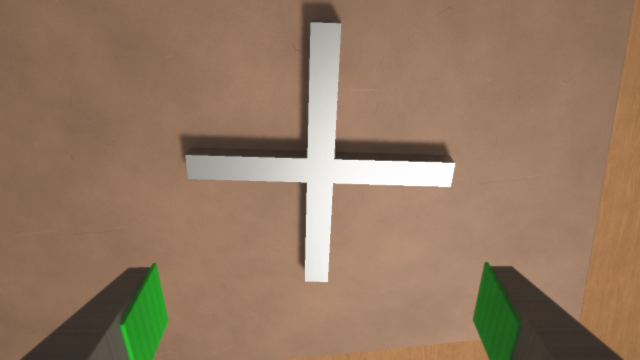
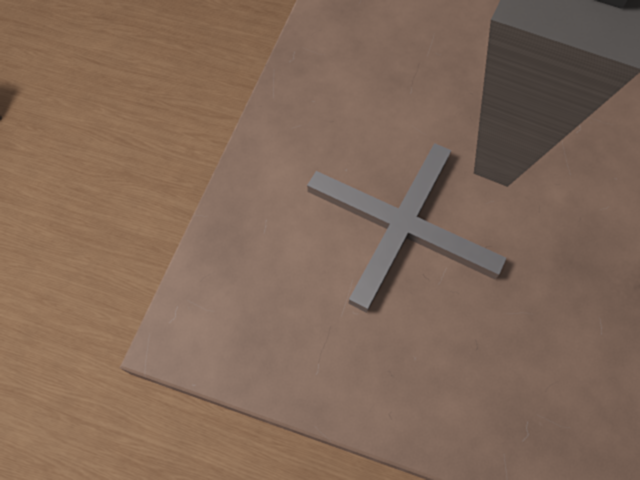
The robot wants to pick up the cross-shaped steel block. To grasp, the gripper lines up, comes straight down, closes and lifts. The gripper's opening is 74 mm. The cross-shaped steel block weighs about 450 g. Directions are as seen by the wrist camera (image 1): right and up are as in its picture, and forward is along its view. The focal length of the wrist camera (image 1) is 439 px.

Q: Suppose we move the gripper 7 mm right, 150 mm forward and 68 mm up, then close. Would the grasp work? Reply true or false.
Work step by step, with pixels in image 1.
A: Open fingertips: (267, 108) and (395, 107)
Their height above the table: 5 mm
Way in: clear.
The fingers overlap it by 6 mm from their tips.
Width at the pads: 16 mm
Once gripped, the pads press on it head-on.
Weight: about 450 g
Center of mass: (320, 167), 37 mm horizontally from the middle of where it's gripped
The pads can hold that.
Answer: true

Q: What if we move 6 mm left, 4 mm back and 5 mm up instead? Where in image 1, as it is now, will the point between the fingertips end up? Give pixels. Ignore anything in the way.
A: (293, 275)

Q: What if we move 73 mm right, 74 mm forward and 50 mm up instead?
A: (502, 120)
